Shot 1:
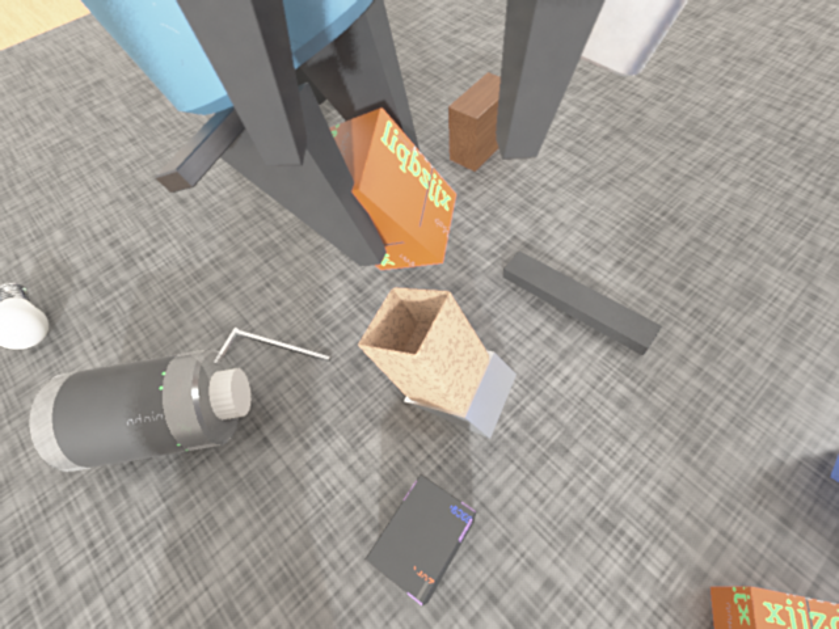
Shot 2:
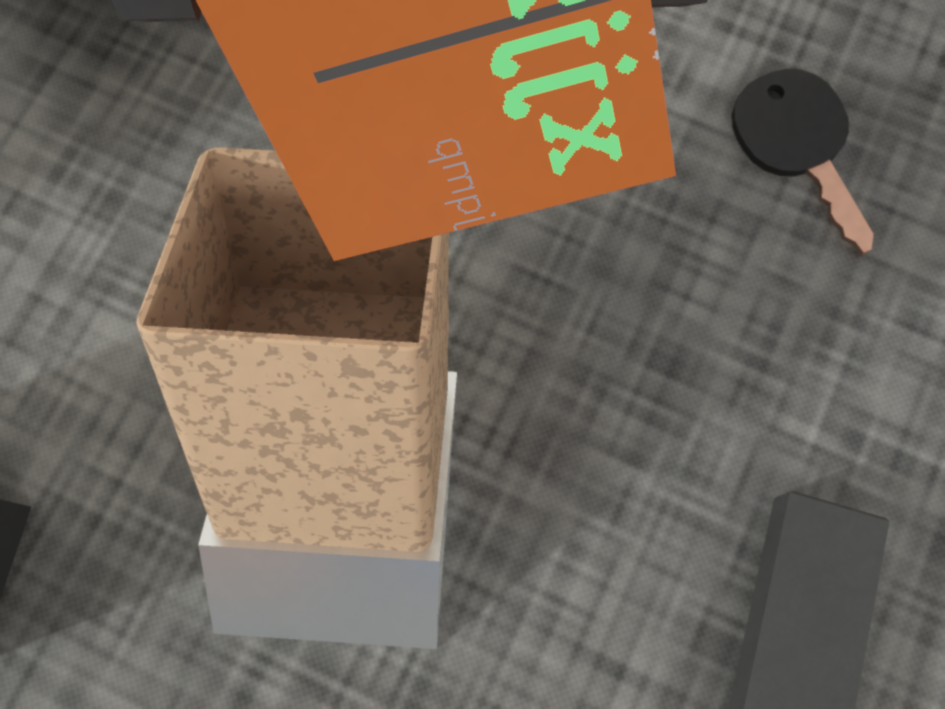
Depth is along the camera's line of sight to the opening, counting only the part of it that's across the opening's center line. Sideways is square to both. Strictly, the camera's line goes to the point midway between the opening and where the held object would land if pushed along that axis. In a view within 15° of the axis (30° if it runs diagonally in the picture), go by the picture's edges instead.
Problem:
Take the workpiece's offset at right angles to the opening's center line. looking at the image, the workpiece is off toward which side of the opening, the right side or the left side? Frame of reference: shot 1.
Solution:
the right side
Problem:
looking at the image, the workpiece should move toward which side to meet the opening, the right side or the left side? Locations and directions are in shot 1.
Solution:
the left side
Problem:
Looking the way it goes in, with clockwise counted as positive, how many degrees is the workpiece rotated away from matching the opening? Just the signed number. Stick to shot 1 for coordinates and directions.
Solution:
-7.2
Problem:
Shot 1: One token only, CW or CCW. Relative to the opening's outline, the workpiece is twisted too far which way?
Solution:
CCW
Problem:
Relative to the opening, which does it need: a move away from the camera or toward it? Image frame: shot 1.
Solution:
toward
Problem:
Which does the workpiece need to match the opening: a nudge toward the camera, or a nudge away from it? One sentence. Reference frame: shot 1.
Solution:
It needs a nudge toward the camera.
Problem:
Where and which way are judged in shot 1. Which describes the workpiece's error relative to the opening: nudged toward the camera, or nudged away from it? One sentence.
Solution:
It's nudged away from the camera.
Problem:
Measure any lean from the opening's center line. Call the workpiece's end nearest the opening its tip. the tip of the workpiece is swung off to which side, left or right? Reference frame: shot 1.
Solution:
right
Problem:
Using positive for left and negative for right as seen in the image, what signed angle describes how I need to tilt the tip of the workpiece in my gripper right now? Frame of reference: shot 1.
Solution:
13.1°
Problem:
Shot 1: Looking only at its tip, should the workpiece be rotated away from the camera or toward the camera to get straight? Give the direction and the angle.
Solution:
Toward the camera, 10.6°
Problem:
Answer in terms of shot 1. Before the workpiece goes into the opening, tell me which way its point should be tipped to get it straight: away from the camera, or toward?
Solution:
Toward
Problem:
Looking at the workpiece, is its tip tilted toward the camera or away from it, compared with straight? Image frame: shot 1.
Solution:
away
